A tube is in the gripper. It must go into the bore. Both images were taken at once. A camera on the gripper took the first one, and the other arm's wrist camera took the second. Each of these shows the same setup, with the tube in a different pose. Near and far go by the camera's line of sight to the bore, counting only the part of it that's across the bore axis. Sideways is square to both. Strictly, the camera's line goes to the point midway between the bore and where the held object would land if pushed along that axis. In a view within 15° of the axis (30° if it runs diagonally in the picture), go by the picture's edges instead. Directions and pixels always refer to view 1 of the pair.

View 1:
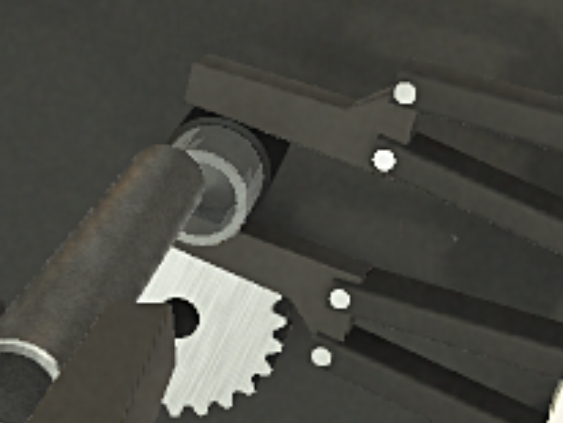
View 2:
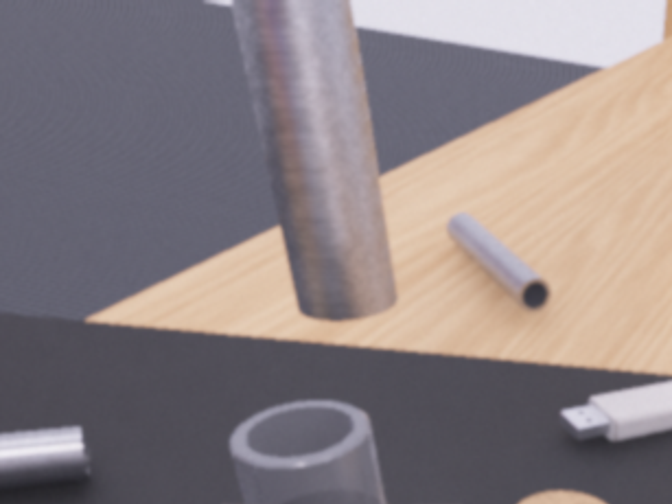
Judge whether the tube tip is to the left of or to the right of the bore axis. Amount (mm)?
Left, 0.7 mm

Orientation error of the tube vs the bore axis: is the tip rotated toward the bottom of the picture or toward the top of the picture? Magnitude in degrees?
0 degrees

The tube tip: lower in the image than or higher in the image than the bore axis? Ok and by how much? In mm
Higher, 10.6 mm

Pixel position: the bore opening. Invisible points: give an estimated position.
(197,199)

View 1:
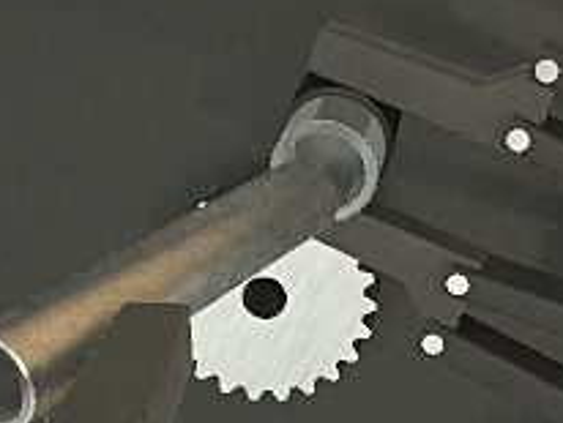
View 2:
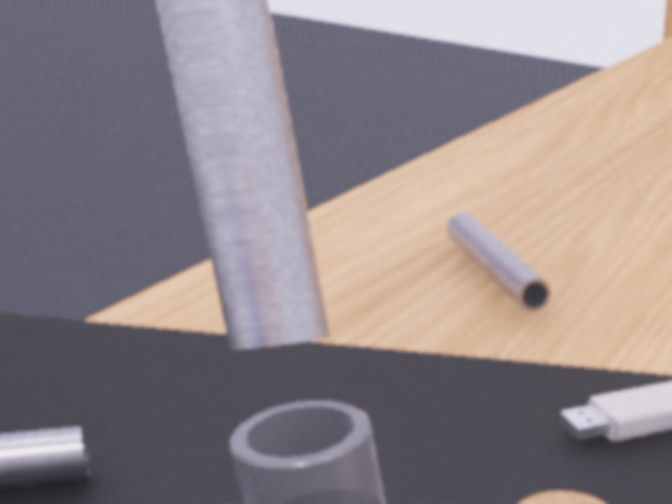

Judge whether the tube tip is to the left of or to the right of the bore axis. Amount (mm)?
Left, 1.8 mm

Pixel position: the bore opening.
(323,172)
